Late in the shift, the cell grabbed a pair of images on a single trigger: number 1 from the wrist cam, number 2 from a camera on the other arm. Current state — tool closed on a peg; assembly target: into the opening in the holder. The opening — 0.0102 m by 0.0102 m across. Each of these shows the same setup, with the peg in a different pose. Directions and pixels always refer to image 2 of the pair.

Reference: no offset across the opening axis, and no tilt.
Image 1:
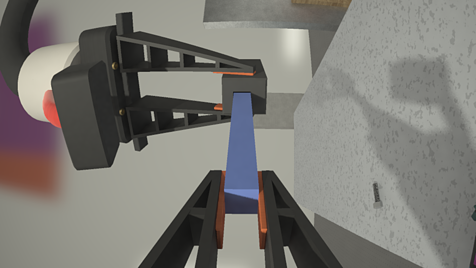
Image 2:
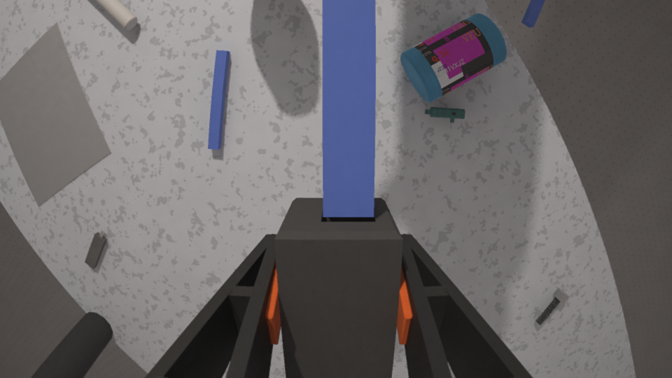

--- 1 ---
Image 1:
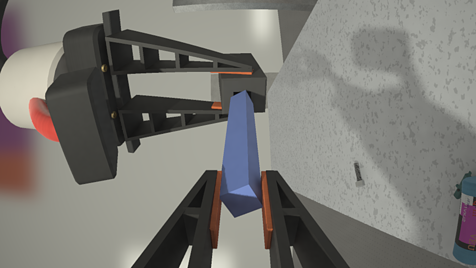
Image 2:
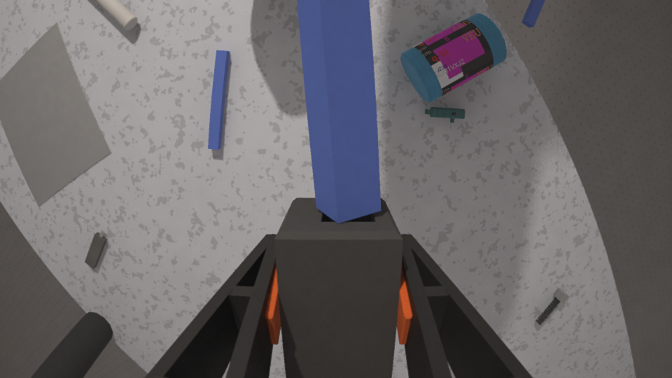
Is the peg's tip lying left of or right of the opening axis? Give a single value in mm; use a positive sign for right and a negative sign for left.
0.0
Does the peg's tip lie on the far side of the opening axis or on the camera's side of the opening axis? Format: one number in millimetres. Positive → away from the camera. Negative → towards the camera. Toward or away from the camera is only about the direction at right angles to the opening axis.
-0.2
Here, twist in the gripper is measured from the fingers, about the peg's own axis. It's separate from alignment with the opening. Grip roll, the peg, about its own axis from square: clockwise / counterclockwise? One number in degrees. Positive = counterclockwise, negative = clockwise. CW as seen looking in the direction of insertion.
+28
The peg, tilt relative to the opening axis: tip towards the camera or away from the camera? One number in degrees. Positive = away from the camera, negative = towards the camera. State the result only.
+7
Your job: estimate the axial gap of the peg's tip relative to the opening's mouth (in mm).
1.1

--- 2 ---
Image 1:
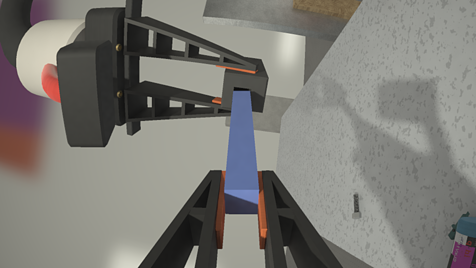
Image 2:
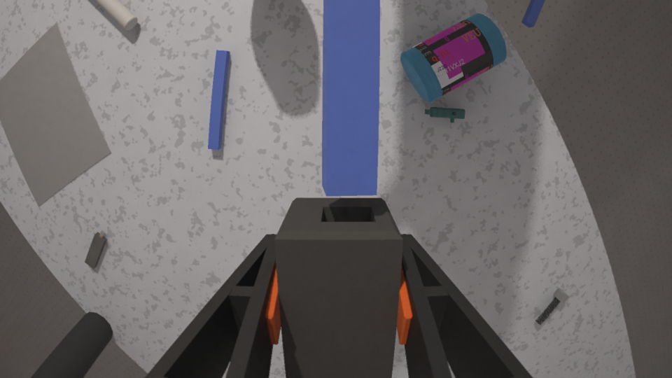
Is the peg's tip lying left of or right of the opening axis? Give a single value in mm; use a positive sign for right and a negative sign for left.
0.0
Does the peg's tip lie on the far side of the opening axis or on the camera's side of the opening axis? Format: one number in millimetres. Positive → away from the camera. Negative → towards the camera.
0.0
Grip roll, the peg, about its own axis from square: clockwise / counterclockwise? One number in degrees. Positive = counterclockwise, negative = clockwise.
0
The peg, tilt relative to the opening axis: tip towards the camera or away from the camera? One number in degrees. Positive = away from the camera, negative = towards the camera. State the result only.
0
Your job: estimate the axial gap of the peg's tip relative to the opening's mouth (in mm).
4.8

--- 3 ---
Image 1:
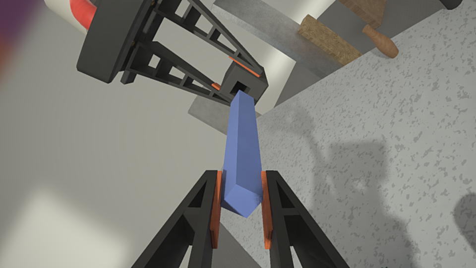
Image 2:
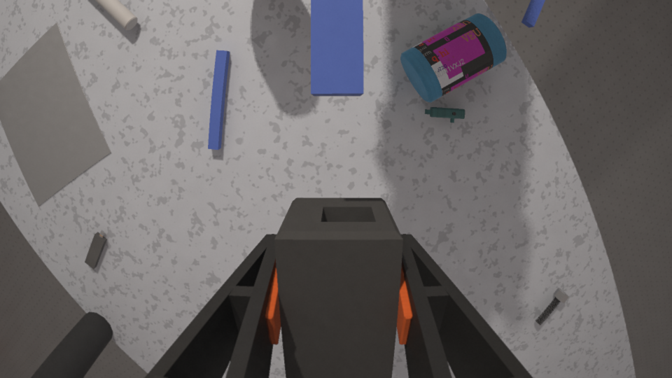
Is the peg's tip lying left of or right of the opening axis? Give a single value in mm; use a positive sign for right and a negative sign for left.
-2.1
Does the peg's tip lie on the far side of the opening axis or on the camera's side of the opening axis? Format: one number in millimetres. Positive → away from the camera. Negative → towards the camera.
+0.9
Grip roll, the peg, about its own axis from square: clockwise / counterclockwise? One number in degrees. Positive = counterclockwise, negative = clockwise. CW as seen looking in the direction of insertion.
-31
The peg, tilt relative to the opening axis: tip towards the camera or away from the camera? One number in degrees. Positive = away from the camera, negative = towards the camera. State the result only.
-1
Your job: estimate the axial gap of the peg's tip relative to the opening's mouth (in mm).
23.2

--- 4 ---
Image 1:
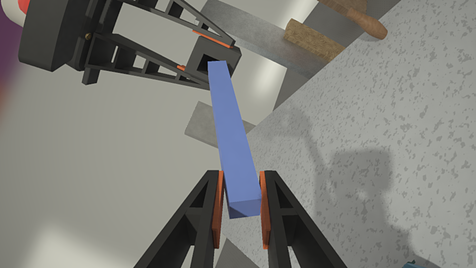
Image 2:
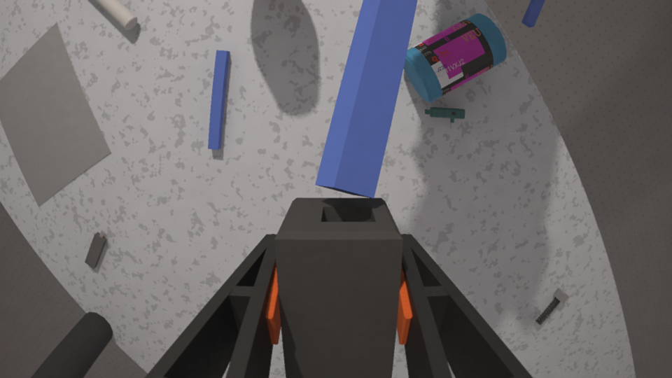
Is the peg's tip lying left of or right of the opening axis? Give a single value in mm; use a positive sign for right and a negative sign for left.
-0.9
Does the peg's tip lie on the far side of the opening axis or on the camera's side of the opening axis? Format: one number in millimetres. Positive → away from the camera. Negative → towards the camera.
+4.9
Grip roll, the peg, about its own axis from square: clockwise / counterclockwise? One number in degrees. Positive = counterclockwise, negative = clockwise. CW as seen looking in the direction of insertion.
-2
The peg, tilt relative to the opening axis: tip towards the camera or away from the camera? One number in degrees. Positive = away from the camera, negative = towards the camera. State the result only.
-16
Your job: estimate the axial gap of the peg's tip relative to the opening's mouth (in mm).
3.4

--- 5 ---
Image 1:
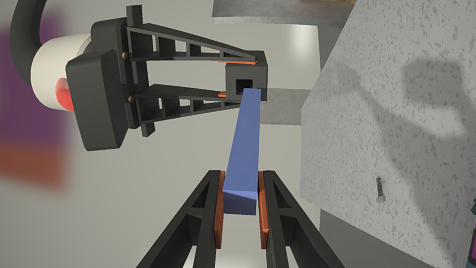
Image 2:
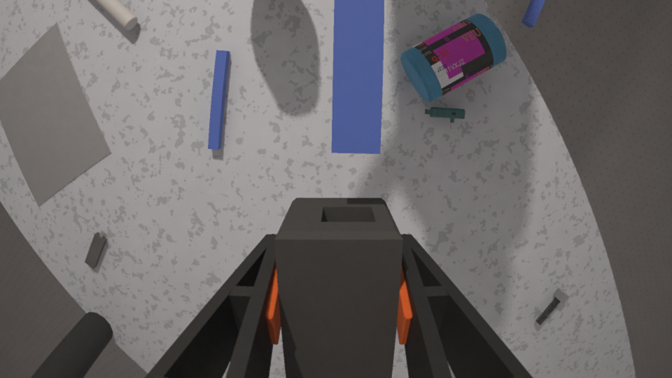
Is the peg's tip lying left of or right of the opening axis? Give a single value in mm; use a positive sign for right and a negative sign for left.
+1.3
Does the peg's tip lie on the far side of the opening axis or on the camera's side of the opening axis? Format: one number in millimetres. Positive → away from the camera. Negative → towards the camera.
+4.9
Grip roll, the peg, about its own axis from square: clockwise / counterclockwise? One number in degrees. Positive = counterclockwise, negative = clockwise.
0
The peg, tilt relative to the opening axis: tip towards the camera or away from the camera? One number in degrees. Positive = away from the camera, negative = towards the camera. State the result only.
+2
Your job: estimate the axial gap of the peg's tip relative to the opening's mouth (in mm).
12.2
